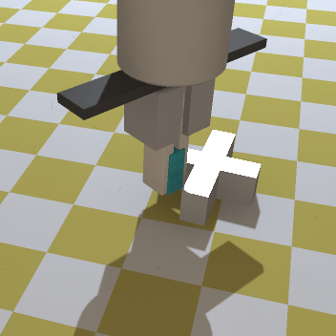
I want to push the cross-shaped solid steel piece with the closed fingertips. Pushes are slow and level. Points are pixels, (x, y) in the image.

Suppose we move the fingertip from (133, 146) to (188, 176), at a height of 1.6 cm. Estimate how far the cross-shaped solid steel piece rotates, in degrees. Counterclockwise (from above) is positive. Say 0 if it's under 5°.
23

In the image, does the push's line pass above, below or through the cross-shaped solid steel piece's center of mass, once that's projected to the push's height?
Below it

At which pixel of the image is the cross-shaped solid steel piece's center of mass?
(208, 174)

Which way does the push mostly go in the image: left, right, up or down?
right
